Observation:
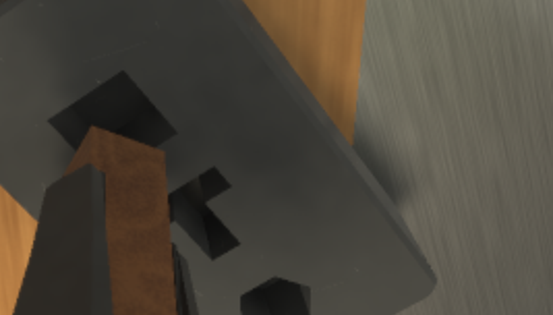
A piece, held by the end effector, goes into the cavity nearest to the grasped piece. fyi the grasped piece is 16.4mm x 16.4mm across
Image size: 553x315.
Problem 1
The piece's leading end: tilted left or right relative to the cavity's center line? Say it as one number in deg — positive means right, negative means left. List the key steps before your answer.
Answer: Leading end at (111, 165)
20 mm back along its center line: (110, 241)
If it were straight, that would be at (116, 234)
The difference has a component of 6.6 px left
At about 5.37 px/mm, that's 6.6 / 5.37 = 1.2 mm
Its tail end leans asin(1.2 / 20) = 3° that way, so its leading end points right
So: 3
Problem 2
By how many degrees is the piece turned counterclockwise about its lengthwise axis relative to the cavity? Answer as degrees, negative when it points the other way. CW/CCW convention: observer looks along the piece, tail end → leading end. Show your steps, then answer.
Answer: Across its leading end, its midline runs from (75, 153) to (146, 177)
Matched to the cavity, that would run from (88, 141) to (134, 188)
So it's rolled about 29° counterclockwise
So: 29
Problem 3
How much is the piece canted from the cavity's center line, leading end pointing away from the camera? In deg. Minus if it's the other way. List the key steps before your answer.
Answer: Leading end at (111, 165)
20 mm back along its center line: (110, 241)
If it were straight, that would be at (116, 234)
The difference has a component of 7.4 px farther from the camera
At about 4.16 px/mm, that's 7.4 / 4.16 = 1.8 mm
Its tail end leans asin(1.8 / 20) = 5° that way, so its leading end points closer to the camera
So: -5
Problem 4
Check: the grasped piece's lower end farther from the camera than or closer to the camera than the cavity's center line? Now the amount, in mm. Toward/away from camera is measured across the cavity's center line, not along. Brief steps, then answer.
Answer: Leading end at (111, 165), cavity at (113, 126)
Gap along the axis ≈ 1.7 mm
Pushed straight in, it lands at (111, 160)
Its miss has a component of 33.2 px farther from the camera
Scale that way ≈ 3.92 px/mm
Offset = 33.2 / 3.92 = 8.5 mm
So: farther, 8.5 mm
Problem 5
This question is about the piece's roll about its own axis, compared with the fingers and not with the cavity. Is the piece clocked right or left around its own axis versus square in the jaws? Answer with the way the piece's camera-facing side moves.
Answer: left
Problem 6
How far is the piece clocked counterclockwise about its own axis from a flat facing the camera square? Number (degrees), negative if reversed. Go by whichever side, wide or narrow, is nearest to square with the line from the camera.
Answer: -24
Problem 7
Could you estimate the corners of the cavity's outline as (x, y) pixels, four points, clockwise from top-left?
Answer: (46, 120), (123, 69), (178, 133), (103, 180)
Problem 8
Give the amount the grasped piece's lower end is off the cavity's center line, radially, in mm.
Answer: 8.5 mm
